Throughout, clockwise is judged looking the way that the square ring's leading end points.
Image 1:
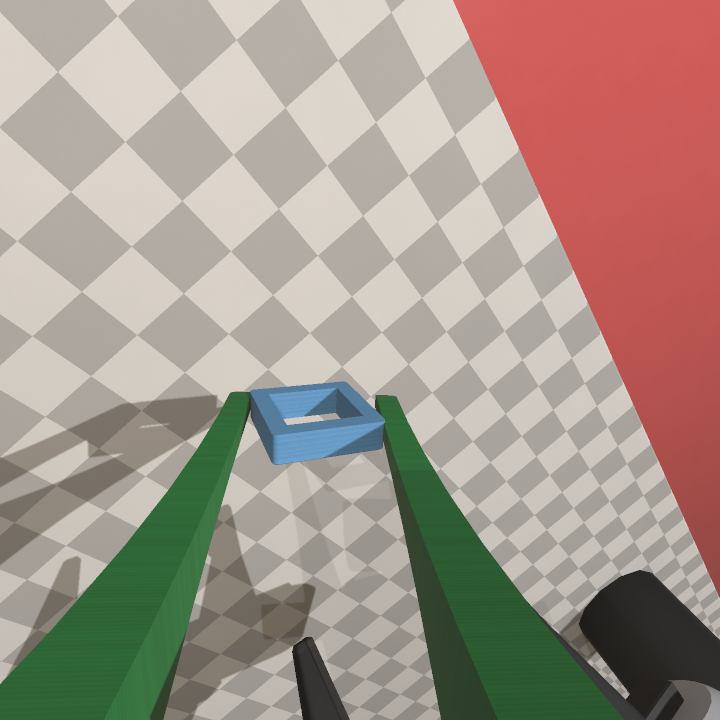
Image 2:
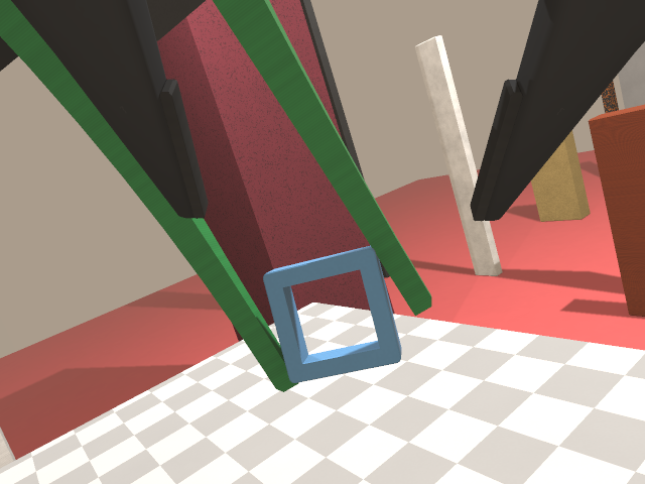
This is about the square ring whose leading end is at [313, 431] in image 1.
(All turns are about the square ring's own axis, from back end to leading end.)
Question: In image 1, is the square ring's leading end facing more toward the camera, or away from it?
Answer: Away
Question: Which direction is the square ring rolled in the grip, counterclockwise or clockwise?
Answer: Counterclockwise
